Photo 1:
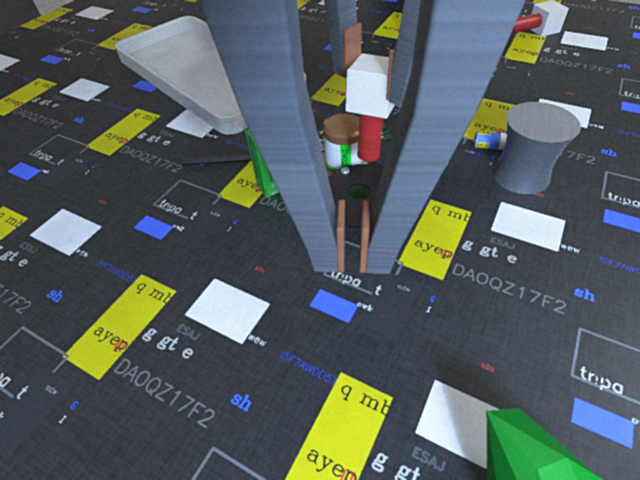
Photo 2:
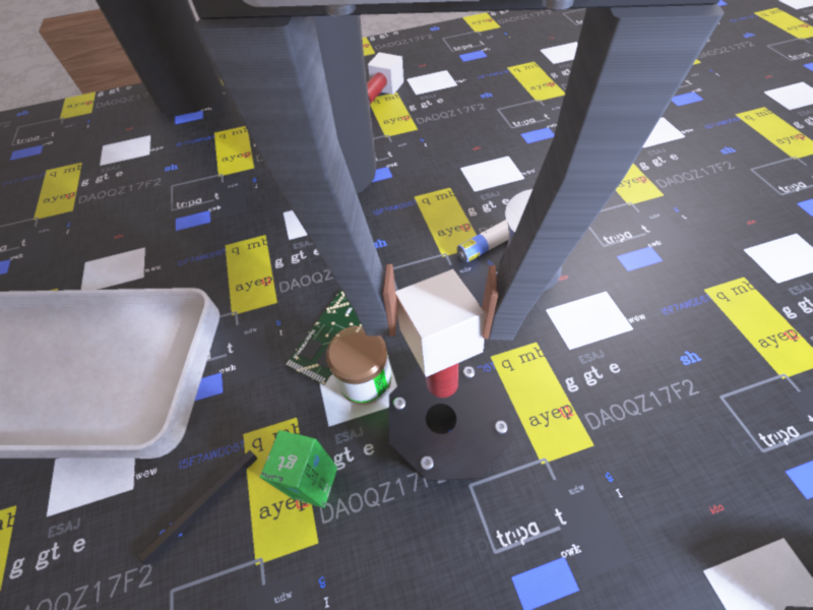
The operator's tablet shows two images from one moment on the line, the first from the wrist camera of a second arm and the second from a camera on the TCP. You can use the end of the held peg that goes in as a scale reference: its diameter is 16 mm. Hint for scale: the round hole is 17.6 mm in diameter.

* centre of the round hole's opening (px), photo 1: [359, 191]
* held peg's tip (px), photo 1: [368, 155]
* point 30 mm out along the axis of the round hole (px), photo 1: [359, 160]
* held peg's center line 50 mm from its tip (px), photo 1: [373, 88]
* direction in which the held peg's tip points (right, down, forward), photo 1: [0.01, 0.72, 0.70]
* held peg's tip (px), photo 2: [442, 383]
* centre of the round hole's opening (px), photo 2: [441, 418]
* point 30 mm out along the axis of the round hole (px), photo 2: [442, 398]
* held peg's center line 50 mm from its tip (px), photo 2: [439, 325]
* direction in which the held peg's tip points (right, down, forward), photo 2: [0.09, 0.63, 0.77]
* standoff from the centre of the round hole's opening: 29.7 mm
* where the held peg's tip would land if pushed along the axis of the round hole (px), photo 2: [441, 404]
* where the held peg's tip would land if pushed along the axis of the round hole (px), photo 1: [366, 185]

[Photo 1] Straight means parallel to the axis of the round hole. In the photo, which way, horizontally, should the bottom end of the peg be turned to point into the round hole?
Right

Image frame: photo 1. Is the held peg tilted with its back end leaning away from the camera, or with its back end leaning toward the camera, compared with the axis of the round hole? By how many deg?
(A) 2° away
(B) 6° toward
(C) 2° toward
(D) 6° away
D

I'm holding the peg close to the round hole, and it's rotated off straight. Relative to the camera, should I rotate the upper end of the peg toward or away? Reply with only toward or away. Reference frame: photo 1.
toward

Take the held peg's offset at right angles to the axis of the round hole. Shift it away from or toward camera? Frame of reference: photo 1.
Toward

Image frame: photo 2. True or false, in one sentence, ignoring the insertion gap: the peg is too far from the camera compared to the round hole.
True, it is too far from the camera.

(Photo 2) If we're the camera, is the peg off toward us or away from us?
away from us

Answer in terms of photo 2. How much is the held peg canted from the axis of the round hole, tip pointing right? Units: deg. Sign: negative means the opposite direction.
3

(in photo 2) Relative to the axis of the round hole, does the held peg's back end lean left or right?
left
